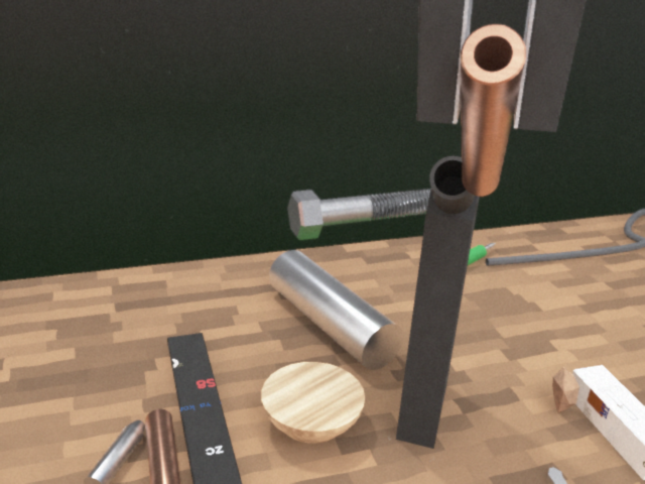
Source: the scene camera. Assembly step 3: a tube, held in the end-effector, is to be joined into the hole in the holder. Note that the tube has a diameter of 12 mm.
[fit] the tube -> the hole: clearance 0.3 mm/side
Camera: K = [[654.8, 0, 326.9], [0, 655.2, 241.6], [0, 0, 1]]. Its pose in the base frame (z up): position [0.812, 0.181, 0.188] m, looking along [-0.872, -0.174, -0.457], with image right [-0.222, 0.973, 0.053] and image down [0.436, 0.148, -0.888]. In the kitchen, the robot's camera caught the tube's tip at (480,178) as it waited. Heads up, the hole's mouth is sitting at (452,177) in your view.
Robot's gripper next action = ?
Move the tube 9 mm left and 2 mm up in the image. Then push it straight in.

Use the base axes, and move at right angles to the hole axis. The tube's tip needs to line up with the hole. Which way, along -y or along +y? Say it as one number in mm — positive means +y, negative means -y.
-9

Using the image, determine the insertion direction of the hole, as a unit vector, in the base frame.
[-0.83, 0.05, -0.56]

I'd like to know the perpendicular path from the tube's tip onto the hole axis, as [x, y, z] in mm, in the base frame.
[-0.8, -9.5, 0.4]

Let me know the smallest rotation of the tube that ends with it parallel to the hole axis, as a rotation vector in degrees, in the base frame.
[0, 0, 0]

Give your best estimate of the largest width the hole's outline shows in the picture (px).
37 px

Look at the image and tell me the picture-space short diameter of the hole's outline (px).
35 px

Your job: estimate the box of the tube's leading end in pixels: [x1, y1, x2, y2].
[462, 160, 499, 196]

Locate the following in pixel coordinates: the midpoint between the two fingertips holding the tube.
(486,115)

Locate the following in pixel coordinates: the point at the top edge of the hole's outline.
(451,160)

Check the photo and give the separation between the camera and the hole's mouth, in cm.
23.1 cm

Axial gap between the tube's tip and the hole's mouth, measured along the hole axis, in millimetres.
Unclear from nearly end-on: roughly 2 to 26 mm. A side view would settle it.

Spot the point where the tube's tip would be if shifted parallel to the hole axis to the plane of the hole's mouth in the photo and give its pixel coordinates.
(480,183)

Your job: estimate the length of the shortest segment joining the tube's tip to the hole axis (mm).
10 mm
